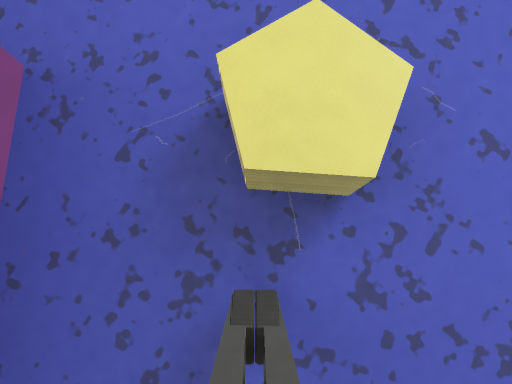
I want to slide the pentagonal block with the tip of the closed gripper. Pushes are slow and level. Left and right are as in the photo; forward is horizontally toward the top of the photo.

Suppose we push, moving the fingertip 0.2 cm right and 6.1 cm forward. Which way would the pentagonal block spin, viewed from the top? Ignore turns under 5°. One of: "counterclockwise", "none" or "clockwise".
clockwise

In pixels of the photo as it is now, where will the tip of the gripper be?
(261, 140)

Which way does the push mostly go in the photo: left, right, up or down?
up

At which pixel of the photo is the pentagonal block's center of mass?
(306, 110)

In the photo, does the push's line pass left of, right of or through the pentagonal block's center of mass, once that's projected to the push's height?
Left of it

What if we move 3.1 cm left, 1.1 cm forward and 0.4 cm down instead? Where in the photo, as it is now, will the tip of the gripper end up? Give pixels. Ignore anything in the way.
(171, 271)
